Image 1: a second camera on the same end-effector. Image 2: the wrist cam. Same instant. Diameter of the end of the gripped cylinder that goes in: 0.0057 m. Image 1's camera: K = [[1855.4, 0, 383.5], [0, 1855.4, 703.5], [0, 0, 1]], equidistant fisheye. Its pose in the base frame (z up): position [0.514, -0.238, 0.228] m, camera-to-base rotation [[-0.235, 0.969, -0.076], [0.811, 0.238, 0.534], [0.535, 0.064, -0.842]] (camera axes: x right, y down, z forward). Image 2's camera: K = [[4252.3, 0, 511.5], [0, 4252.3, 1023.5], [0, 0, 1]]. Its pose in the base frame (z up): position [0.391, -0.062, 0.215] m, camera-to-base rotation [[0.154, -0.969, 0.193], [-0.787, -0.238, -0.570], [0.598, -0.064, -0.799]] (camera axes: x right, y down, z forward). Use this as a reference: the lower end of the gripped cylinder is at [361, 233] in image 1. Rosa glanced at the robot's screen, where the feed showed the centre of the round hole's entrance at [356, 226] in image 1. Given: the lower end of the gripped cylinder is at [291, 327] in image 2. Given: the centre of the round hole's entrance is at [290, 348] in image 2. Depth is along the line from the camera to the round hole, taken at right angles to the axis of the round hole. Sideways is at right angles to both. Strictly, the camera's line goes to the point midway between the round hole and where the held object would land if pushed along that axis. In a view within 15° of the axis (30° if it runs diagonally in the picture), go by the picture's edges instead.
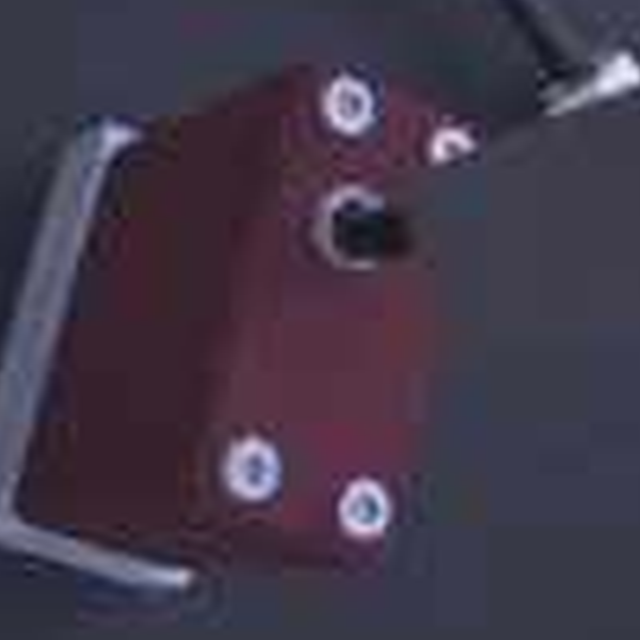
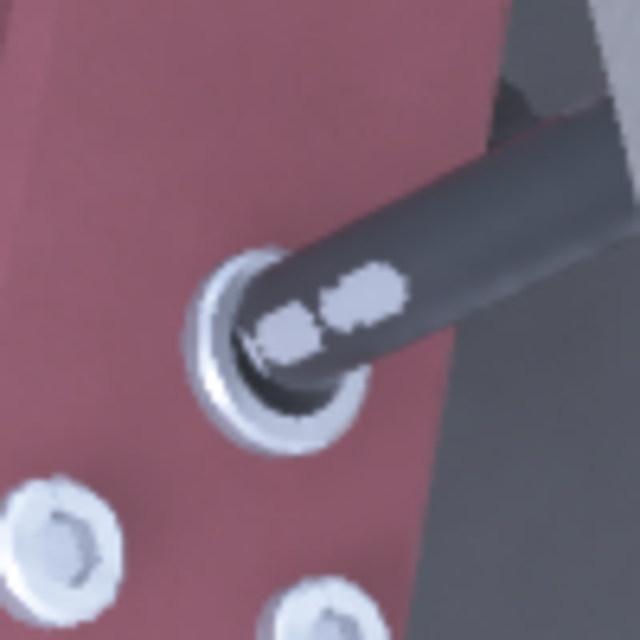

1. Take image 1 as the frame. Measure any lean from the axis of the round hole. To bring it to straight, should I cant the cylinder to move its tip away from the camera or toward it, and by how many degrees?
Tip toward the camera, 6.0°

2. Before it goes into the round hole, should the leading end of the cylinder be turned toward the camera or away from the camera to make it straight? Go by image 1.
toward

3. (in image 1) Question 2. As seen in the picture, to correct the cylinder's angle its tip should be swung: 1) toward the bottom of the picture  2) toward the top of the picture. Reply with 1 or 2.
1
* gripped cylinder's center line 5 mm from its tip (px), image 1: [383, 231]
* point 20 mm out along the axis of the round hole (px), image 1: [466, 195]
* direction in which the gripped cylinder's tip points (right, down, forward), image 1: [-0.47, -0.18, 0.87]
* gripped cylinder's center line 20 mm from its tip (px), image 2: [597, 176]
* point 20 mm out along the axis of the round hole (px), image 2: [572, 251]
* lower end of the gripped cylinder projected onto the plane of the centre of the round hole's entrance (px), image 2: [284, 330]
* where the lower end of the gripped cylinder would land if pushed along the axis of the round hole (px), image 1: [358, 234]
